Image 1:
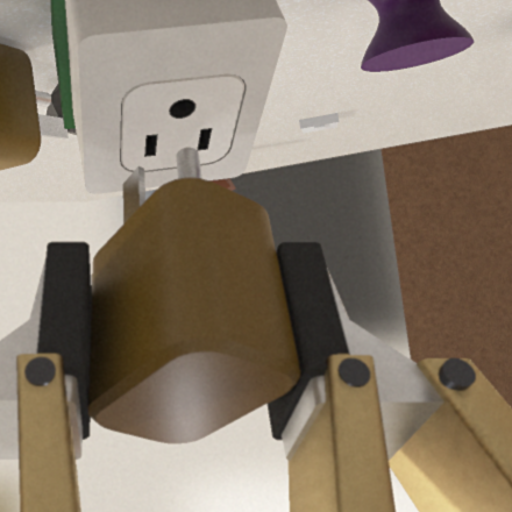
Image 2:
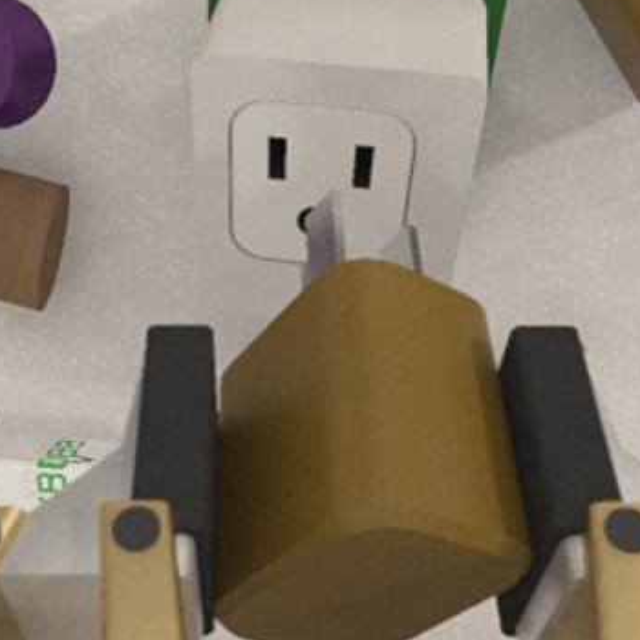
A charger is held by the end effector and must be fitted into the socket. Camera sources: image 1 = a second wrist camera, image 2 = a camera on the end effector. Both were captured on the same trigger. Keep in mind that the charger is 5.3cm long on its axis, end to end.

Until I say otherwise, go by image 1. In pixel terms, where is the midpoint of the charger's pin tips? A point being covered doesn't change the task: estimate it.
(171, 171)
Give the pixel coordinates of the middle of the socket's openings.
(179, 127)
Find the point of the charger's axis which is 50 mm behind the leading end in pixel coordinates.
(187, 386)
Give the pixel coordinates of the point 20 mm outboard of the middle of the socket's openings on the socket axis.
(200, 198)
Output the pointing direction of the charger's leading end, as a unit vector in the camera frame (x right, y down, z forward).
[0.01, -0.77, 0.64]
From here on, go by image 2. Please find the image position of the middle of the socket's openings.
(317, 191)
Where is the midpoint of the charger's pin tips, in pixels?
(339, 242)
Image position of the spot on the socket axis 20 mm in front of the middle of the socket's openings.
(301, 277)
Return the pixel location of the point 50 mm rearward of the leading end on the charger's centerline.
(363, 575)
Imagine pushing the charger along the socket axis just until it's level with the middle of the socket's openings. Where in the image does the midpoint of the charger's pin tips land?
(347, 193)
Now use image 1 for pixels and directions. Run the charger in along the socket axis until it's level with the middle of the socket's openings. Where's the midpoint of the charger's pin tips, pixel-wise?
(160, 130)
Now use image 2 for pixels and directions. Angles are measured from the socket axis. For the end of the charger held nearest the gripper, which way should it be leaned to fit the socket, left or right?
left
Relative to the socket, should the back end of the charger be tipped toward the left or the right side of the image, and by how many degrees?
Toward the left side, 10 degrees
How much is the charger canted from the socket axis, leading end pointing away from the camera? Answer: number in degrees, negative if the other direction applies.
-6
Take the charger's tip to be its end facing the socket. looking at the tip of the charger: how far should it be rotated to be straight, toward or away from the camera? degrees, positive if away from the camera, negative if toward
+6°
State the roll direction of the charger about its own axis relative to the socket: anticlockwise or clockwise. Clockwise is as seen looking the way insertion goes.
clockwise
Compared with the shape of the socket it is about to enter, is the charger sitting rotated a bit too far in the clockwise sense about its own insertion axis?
Yes
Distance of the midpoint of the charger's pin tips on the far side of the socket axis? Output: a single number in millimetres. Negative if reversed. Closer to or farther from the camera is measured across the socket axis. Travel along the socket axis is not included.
-0.6
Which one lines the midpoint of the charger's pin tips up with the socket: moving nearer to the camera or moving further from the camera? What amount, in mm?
further, 0.6 mm
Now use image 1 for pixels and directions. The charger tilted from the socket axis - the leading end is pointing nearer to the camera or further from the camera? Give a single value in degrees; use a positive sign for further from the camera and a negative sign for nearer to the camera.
9
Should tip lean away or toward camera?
toward
